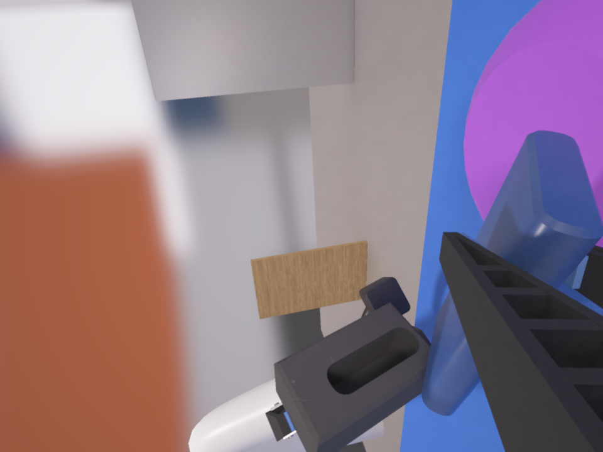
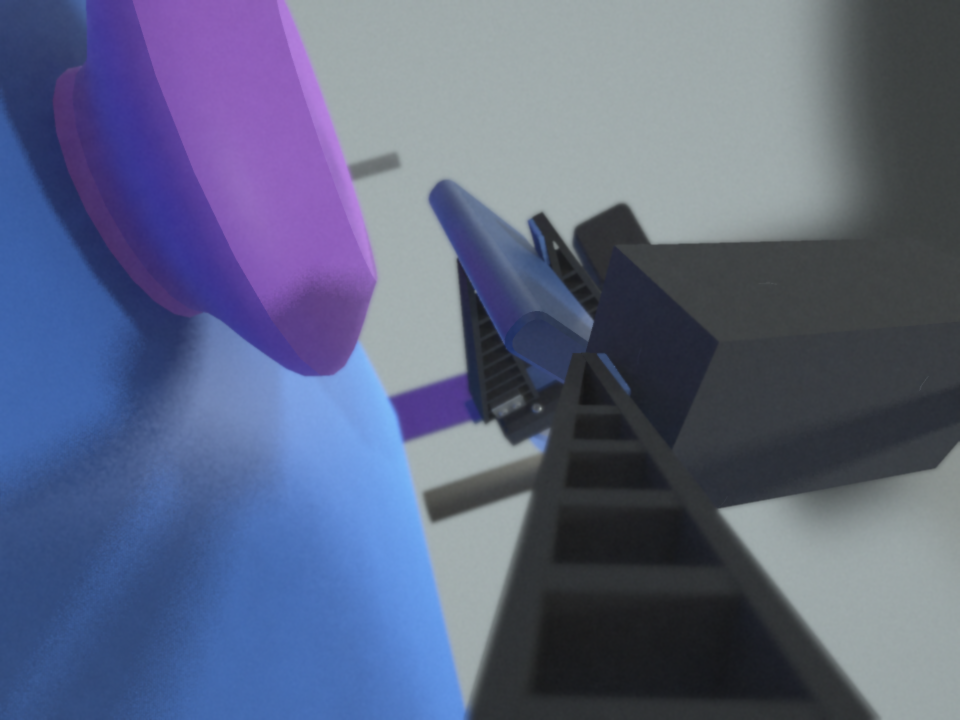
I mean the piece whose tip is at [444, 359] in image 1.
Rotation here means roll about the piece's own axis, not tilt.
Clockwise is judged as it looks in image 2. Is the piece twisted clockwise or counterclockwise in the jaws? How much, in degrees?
25 degrees counterclockwise
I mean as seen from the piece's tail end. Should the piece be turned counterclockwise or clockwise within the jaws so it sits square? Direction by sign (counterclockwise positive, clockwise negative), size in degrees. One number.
25
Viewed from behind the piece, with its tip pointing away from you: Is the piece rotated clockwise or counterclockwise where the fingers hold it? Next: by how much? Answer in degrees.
25 degrees clockwise
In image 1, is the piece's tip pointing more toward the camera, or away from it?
away
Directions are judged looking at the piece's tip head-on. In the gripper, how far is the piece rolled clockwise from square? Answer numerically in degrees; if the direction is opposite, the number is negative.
-25
